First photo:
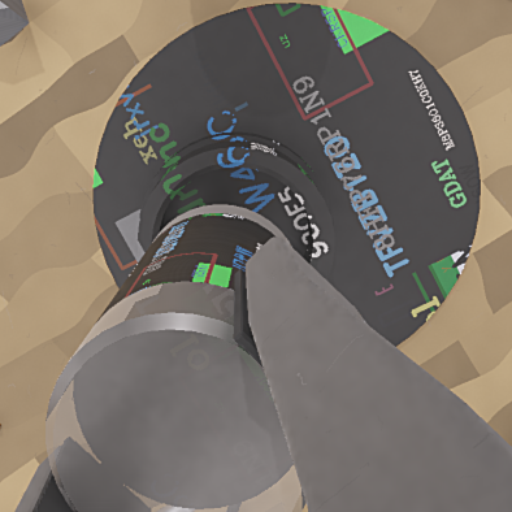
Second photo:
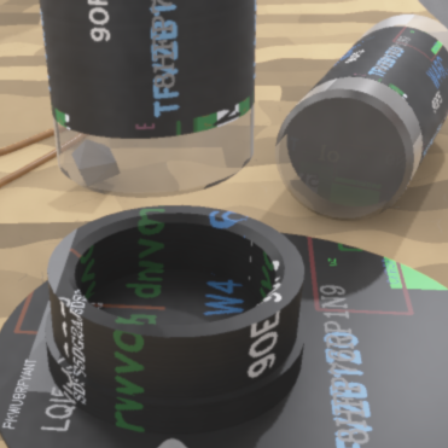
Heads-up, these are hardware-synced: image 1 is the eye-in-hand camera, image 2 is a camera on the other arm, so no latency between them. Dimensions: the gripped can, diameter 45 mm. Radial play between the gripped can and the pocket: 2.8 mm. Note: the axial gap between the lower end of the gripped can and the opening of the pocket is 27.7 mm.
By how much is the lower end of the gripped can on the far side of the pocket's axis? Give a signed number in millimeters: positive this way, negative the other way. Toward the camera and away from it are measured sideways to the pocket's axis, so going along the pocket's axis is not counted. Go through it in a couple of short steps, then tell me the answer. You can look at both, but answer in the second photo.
The second photo: leading end at [155, 161], pocket at [174, 263]
The first photo: leading end at [222, 279], pocket at [235, 245]
Let g be the gap along the axis, d the offset away from the second photo's camera, and s the offset to the right in the second photo
s ≈ -4.7 mm
In the second photo it looks 23.6 mm out along the axis: 0.86 g + 0.51 d + 0.01 s = 23.6
In the first photo it looks 10.0 mm out along the axis: 0.26 g - 0.82 d - 0.52 s = 10.0
Solving: g = 27.7 mm, d = -0.4 mm
Final answer: -0.4
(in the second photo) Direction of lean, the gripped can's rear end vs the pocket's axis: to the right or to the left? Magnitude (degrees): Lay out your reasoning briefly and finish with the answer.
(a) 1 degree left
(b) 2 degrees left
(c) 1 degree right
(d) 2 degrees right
Leading end at [155, 161]
30 mm back along its center line: [148, 27]
If it were straight, that would be at [154, 28]
The difference has a component of 6.0 px to the left
At about 4.72 px/mm, that's 6.0 / 4.72 = 1.3 mm
Its rear end leans asin(1.3 / 30) = 2° that way, so its leading end points to the right
Final answer: b
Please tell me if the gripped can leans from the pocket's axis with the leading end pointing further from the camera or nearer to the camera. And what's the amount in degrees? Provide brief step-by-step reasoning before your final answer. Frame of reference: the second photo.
If it were straight, the gripped can would be seen about 66° from end-on
It's seen about 68° from end-on
Its rear end leans 68 - 66 = 2° further from the camera, so its leading end points nearer to the camera
Final answer: Nearer, 2 degrees
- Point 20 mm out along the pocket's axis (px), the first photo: [235, 262]
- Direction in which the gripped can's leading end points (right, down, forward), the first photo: [0.12, -0.17, 0.98]
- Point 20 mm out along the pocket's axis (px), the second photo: [175, 190]
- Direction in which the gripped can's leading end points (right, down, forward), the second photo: [0.08, 0.83, 0.55]
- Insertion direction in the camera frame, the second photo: [0.04, 0.81, 0.59]
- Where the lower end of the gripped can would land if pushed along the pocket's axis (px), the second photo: [155, 264]
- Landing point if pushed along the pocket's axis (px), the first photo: [223, 253]
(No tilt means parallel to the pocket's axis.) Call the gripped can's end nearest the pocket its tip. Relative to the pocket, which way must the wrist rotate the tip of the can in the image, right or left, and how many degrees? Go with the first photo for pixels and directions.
Left, 3 degrees
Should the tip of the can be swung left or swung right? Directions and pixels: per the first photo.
It should be swung left.
